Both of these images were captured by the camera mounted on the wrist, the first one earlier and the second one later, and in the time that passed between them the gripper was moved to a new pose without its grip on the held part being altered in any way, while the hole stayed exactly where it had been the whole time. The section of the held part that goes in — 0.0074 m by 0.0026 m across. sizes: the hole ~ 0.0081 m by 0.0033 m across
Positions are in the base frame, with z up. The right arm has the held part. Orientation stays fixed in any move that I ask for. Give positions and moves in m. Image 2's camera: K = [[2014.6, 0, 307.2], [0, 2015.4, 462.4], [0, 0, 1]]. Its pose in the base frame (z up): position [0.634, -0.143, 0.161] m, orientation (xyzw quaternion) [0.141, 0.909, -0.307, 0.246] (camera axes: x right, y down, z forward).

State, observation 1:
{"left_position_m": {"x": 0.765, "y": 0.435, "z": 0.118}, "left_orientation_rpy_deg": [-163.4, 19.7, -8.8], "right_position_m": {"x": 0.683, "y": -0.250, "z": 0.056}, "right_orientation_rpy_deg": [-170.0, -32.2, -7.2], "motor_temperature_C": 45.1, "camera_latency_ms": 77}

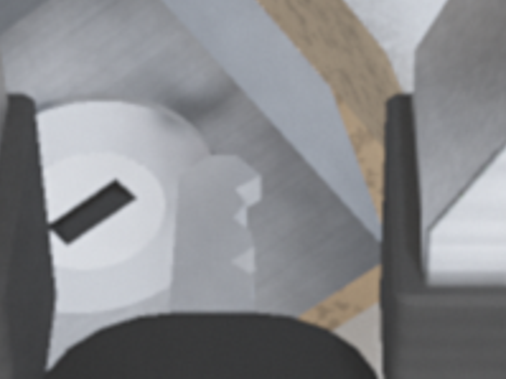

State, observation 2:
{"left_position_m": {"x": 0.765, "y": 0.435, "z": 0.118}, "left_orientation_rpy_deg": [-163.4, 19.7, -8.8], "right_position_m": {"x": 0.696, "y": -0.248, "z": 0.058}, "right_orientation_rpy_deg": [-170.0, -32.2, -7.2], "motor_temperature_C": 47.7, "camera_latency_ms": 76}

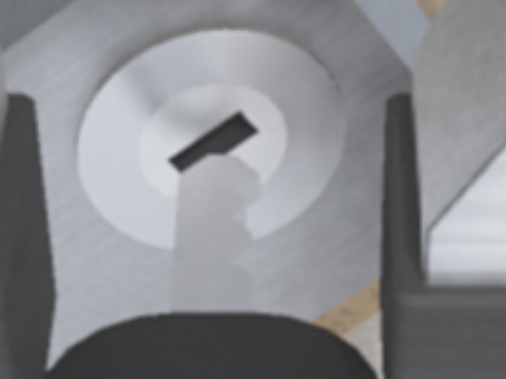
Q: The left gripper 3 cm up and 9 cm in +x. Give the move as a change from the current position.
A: {"x": 0.090, "y": 0.000, "z": 0.030}
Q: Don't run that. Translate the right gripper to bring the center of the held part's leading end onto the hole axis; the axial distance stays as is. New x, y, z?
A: {"x": 0.696, "y": -0.248, "z": 0.058}
